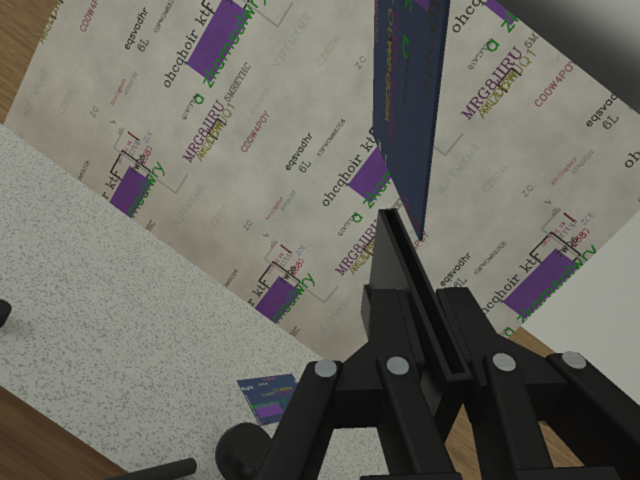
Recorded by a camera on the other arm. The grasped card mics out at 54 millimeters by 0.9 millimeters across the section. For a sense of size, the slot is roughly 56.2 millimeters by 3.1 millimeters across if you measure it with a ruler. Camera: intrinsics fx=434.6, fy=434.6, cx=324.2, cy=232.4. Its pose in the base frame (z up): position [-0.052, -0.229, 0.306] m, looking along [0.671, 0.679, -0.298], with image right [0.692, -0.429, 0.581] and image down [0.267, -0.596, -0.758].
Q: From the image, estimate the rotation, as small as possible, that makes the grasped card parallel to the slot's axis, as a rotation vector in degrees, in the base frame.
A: [2, 3, 2]
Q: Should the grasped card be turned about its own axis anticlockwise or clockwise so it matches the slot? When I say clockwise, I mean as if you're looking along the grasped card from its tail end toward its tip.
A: Anticlockwise
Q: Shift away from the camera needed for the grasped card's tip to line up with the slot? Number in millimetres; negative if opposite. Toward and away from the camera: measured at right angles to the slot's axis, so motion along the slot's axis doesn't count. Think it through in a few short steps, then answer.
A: Tip at (393, 179), slot at (417, 276)
Gap along the axis ≈ 13.7 mm
Pushed straight in, it lands at (387, 217)
Its miss has a component of 52.7 px further from the camera
Scale that way ≈ 2.36 px/mm
Offset = 52.7 / 2.36 = 22.3 mm
Final answer: -22.3
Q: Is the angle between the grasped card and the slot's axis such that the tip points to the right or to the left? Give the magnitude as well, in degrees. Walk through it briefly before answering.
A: Tip at (393, 179)
30 mm back along its center line: (398, 71)
If it were straight, that would be at (408, 72)
The difference has a component of 9.8 px to the left
At about 4.27 px/mm, that's 9.8 / 4.27 = 2.3 mm
Its tail end leans asin(2.3 / 30) = 4° that way, so its tip points to the right
Final answer: Right, 4°
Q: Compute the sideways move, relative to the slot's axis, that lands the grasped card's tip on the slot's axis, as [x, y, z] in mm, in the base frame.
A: [-4.6, -24.1, -3.7]
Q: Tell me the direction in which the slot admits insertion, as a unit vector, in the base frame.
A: [0.63, 0.00, -0.78]
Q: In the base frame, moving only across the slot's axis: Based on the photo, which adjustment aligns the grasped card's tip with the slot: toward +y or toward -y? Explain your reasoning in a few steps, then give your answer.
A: Move to the right ≈ 10.8 mm, along [0.60, -0.64, 0.48]
Move further from the camera ≈ -22.3 mm, along [0.50, 0.77, 0.40]
y: 10.8 × -0.64 + -22.3 × 0.77 = -24.1 mm
Final answer: -y
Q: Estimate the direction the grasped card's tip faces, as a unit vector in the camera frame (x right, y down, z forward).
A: [0.06, 0.77, 0.64]
